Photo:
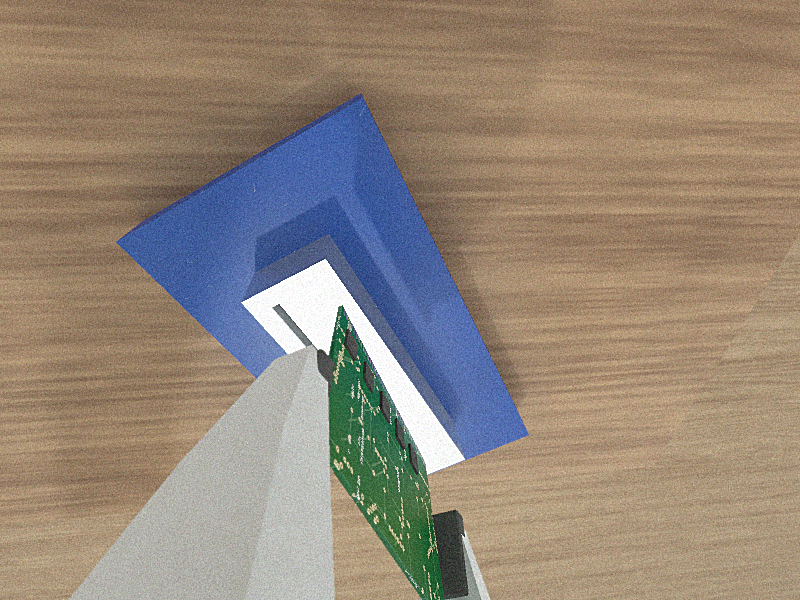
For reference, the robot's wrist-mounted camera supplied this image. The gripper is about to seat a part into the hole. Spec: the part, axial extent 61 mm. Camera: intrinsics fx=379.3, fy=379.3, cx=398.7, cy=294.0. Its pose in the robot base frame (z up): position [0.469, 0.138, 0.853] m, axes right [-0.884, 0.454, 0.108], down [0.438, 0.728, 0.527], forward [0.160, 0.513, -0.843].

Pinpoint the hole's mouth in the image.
(333, 373)
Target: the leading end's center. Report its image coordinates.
(386, 392)
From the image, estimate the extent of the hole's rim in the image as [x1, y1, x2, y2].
[272, 305, 380, 426]
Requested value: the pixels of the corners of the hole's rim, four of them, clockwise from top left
(272, 308), (279, 305), (380, 423), (374, 426)
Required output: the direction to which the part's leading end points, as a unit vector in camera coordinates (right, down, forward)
[-0.05, -0.42, 0.90]
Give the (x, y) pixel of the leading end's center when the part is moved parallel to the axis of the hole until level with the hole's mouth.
(382, 353)
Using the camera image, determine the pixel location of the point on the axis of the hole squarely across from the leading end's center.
(330, 415)
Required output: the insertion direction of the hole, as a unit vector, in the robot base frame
[0.00, 0.00, -1.00]
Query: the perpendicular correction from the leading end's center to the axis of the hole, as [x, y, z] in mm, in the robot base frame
[24.9, -1.5, 0.0]
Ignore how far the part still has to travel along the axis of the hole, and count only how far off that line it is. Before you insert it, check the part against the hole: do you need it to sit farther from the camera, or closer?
Farther
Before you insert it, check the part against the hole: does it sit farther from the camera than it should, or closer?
Closer
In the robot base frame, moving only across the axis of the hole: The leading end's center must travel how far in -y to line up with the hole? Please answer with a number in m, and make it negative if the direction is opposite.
0.0015
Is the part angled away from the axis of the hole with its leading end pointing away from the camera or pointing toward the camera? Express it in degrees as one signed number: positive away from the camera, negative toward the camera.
7
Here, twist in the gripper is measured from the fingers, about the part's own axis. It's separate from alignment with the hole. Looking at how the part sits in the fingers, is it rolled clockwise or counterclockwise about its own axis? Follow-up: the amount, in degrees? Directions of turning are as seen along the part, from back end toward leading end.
5° clockwise
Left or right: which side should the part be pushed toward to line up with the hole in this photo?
left
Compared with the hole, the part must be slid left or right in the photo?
Left
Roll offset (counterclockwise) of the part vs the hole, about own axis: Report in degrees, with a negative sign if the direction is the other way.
-5
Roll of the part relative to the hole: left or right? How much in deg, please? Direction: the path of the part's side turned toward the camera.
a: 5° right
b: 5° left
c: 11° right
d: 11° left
a
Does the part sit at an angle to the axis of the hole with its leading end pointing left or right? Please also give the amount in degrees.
4° right
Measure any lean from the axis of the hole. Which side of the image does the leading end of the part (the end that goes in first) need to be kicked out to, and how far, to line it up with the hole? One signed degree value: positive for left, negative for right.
4°
